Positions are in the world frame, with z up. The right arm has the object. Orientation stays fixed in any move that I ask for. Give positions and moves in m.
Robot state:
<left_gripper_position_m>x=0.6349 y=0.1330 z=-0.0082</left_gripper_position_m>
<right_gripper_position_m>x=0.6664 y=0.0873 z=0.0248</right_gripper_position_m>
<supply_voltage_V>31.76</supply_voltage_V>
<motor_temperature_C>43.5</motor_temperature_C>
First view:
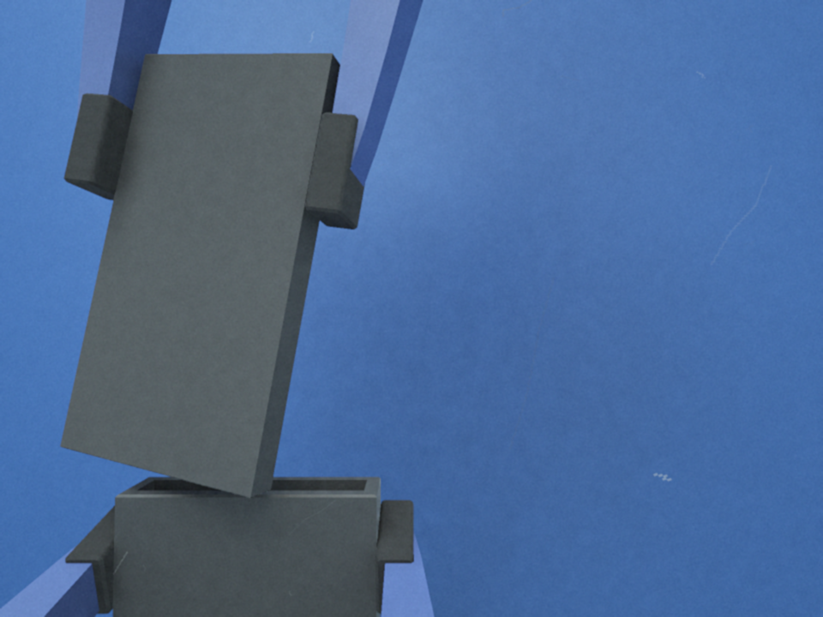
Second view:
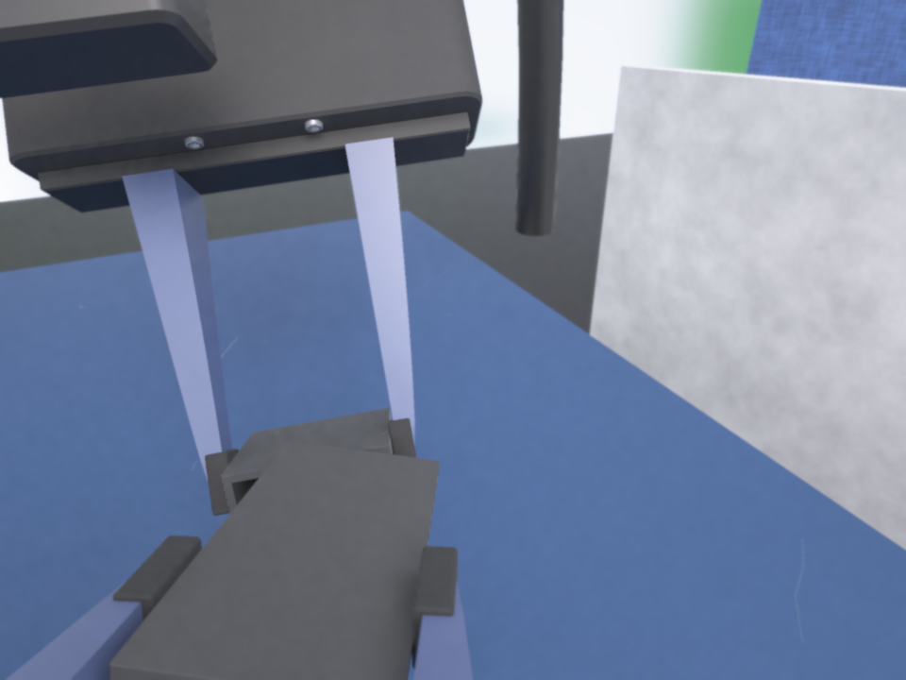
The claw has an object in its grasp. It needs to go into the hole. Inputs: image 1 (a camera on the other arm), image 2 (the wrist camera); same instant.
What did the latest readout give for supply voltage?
31.76 V
